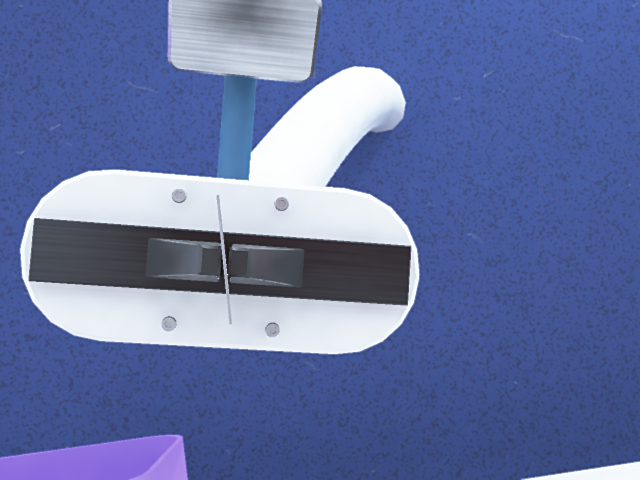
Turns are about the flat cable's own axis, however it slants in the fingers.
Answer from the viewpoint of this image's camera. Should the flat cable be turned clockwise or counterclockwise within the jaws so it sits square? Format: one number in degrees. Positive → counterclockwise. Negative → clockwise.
-10
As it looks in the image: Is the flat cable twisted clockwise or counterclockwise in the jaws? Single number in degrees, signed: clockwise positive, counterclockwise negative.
-10
